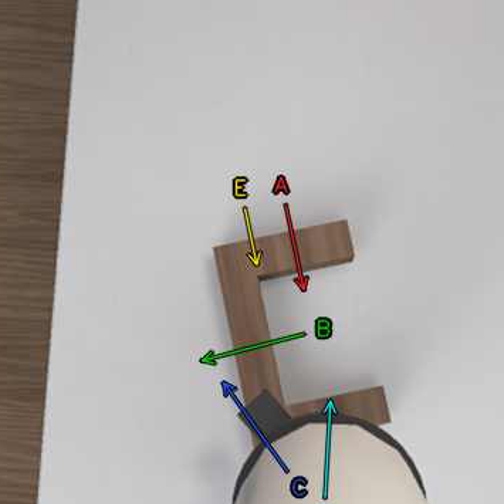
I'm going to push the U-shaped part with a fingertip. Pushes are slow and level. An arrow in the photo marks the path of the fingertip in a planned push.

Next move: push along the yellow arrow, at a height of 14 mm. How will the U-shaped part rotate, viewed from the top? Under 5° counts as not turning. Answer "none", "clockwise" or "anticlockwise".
none
